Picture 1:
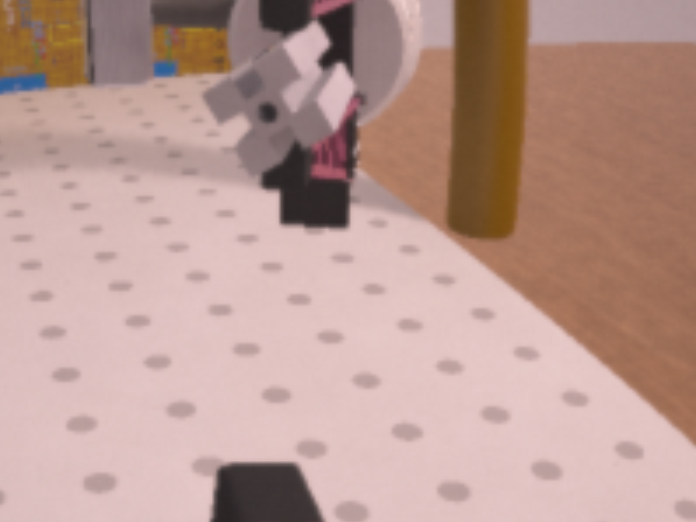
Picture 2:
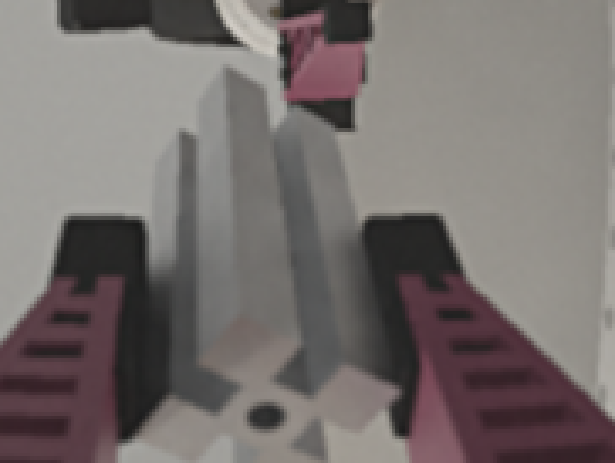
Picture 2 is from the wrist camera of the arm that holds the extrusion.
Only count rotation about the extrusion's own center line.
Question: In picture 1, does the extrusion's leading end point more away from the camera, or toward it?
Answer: toward

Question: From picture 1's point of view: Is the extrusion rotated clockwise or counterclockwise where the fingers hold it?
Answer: counterclockwise

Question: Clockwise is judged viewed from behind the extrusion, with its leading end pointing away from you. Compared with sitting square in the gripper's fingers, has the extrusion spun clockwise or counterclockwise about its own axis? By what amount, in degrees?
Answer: clockwise, 32.0°

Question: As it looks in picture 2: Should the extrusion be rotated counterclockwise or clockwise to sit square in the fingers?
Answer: counterclockwise
